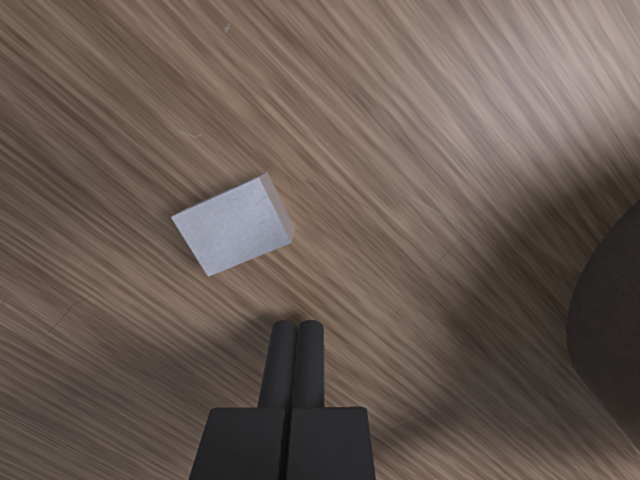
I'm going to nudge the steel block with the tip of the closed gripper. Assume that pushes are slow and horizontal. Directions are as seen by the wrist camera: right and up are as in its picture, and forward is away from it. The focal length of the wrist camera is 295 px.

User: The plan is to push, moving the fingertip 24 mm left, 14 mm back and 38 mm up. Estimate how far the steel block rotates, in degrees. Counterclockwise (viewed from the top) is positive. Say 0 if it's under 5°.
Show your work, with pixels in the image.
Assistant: The push goes from (298, 333) to (223, 231).
In the image, it goes mostly up.
The center of mass is at (237, 223).
The push's line passes left of the center of mass.
Pushing up, left of the center of mass, turns it clockwise.
Answer: -26

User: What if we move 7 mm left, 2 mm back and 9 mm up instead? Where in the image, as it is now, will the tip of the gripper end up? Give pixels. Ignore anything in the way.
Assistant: (279, 310)
